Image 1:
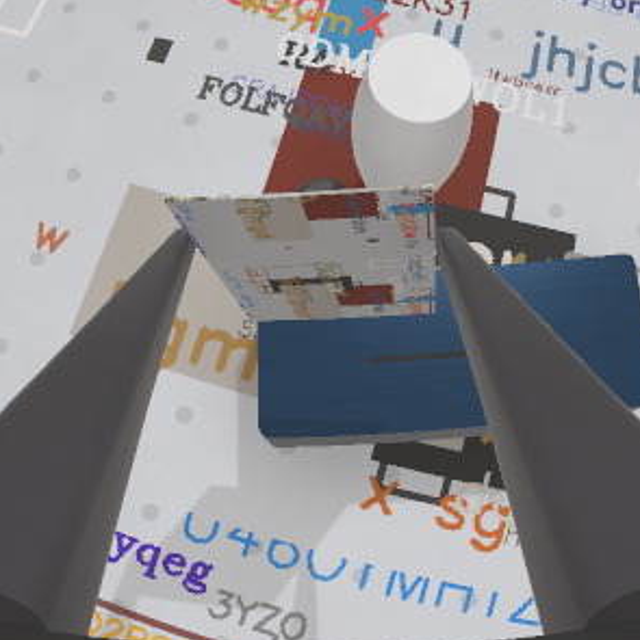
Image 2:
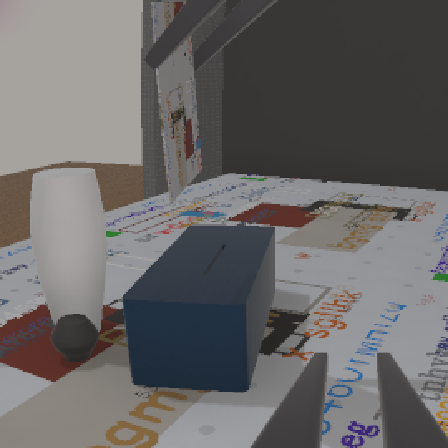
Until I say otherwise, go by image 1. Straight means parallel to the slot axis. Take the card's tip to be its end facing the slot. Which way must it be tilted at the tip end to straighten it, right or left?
left

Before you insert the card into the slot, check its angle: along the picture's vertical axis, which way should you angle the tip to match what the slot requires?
Up

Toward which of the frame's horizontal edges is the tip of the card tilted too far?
Toward the bottom edge

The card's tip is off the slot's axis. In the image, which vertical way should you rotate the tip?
Up

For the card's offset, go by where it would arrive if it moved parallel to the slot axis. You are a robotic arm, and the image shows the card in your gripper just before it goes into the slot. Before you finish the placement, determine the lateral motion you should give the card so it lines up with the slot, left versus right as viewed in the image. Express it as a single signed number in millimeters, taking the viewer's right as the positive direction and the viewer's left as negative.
+38.1 mm

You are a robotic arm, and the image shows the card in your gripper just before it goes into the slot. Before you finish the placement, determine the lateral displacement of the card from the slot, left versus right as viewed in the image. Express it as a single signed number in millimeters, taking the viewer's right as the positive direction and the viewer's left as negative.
-38.1 mm

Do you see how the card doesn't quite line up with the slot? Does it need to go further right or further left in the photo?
It needs to go further right.

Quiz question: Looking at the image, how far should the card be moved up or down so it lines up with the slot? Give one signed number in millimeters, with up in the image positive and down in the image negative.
-3.5 mm

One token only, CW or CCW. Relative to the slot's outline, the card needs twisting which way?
CCW

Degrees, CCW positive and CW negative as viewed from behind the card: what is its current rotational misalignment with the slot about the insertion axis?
-2°
